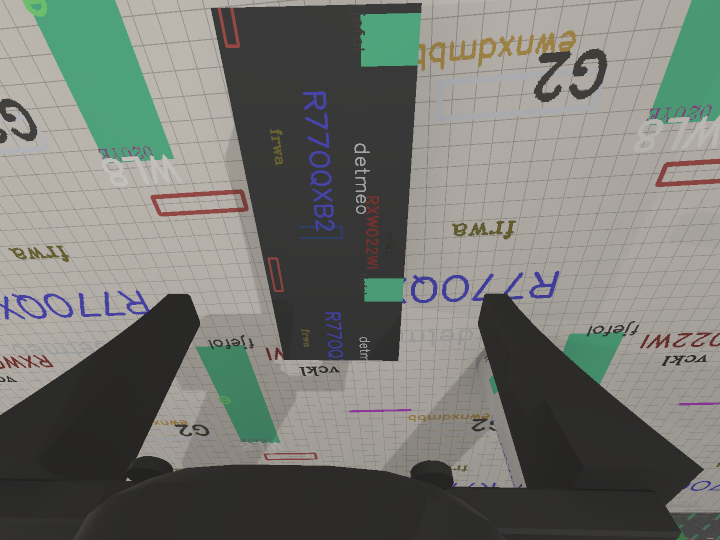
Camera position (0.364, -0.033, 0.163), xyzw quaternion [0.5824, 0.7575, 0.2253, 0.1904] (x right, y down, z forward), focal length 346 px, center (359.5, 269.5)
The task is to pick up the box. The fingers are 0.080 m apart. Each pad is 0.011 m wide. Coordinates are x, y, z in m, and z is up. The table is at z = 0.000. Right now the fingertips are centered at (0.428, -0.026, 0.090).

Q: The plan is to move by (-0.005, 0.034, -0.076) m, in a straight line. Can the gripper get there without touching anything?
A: No

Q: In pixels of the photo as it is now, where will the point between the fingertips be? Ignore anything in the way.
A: (422, 208)

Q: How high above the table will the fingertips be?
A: 0.014 m

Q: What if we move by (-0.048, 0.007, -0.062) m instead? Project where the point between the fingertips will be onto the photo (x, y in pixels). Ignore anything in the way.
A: (397, 98)

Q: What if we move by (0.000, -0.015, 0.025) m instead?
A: (259, 368)

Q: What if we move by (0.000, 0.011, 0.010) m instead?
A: (375, 341)

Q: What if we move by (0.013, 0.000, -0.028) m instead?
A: (334, 284)

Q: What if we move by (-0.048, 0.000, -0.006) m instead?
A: (385, 126)

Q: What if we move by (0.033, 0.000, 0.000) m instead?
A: (315, 381)

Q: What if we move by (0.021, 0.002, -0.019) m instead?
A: (333, 317)
